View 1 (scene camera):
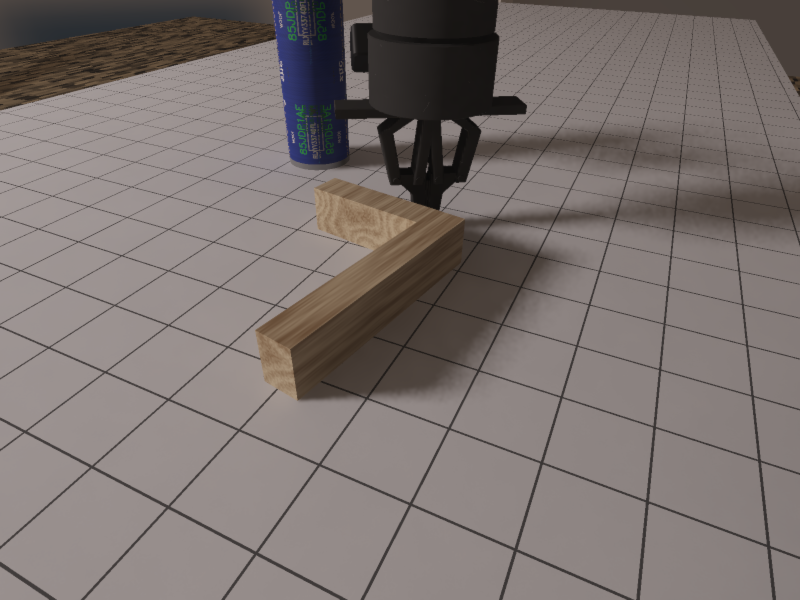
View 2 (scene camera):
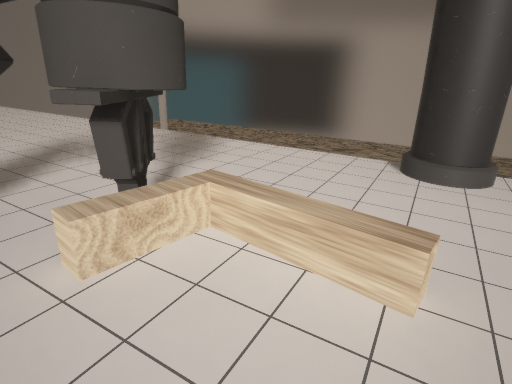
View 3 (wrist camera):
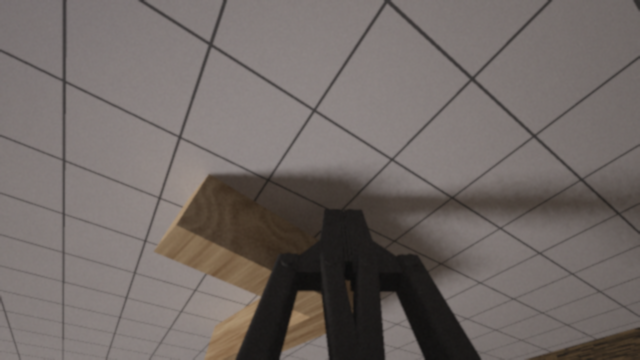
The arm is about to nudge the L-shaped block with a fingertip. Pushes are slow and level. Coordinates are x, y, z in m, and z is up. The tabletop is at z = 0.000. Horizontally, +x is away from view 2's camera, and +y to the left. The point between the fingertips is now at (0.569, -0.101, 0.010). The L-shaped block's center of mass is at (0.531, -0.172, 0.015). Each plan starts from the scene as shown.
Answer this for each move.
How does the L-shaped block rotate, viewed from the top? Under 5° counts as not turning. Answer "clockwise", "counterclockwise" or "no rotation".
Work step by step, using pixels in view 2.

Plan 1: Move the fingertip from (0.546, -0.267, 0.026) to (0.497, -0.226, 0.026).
Center of mass: (235, 222)
Path: (395, 200) to (351, 236)
Looking along the push, its line passes 0.063 m left of the center of mass.
Pushing on the left turns it clockwise.
Answer: clockwise

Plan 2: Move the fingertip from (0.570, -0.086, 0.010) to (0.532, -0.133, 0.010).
Center of mass: (235, 222)
Path: (112, 200) to (166, 227)
Looking along the push, its line passes 0.024 m right of the center of mass.
Pushing on the right turns it counterclockwise.
Answer: counterclockwise
